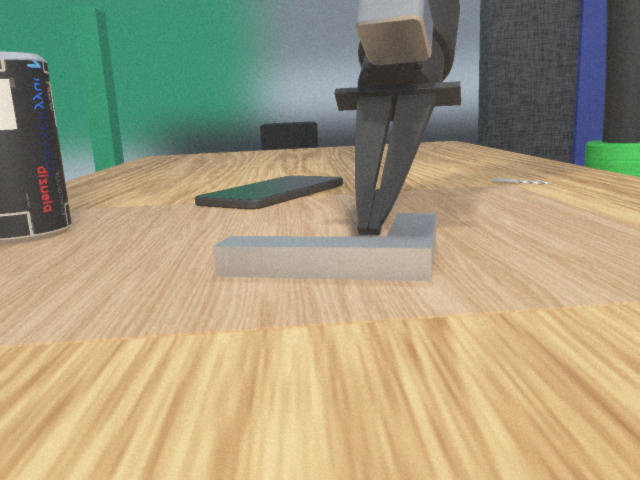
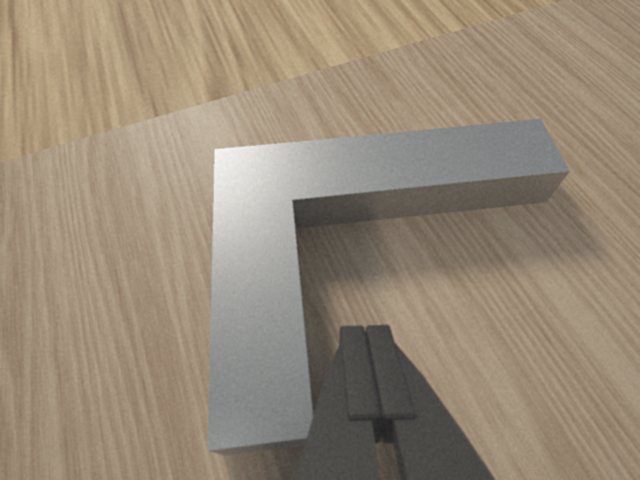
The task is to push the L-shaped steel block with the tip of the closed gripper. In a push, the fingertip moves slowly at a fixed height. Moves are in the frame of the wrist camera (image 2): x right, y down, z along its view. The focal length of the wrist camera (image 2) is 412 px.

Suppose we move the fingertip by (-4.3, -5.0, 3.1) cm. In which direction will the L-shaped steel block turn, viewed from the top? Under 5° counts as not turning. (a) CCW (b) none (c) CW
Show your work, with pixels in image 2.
The push goes from (364, 336) to (221, 159).
In image 2, it goes mostly up.
The center of mass is at (344, 222).
The push's line passes left of the center of mass.
Pushing up, left of the center of mass, turns it clockwise.
Answer: c

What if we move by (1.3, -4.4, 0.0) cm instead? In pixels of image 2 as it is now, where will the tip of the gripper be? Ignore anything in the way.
(417, 159)

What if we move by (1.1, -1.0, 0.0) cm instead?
(407, 297)
